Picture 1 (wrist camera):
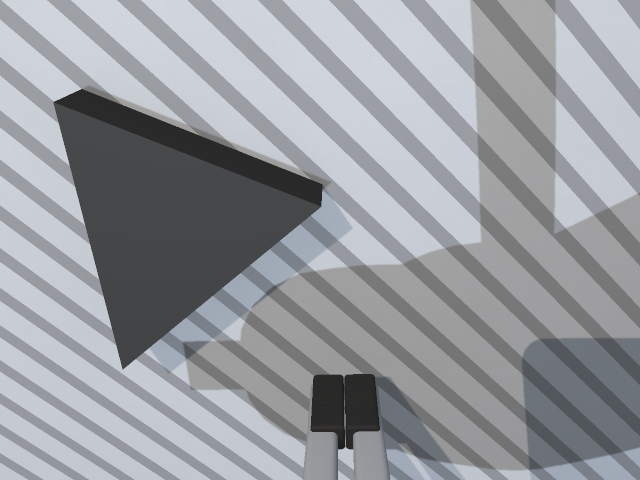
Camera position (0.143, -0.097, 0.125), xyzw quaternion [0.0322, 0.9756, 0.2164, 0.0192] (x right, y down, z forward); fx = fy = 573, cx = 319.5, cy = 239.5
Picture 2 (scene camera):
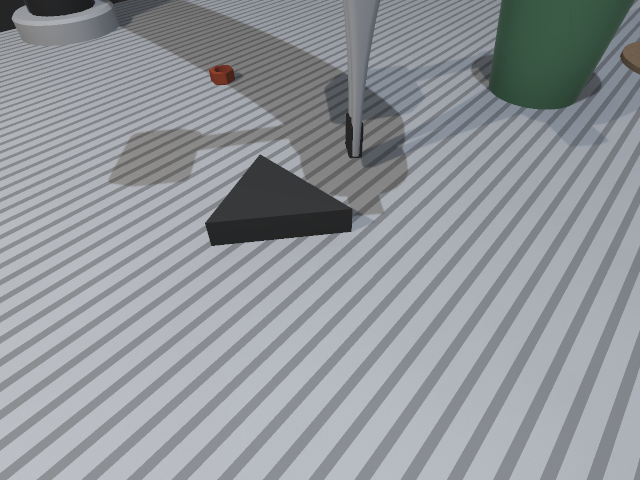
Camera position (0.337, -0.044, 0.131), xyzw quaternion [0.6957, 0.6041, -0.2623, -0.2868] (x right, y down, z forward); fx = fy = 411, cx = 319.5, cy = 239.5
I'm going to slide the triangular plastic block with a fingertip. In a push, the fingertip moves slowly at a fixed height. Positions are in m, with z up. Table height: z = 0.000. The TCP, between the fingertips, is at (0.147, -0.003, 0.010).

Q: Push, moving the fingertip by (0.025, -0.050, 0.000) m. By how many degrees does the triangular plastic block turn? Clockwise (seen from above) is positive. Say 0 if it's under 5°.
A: -27

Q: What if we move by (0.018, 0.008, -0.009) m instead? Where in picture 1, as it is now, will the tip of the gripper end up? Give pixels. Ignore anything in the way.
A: (280, 387)

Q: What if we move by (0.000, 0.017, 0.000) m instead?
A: (347, 434)
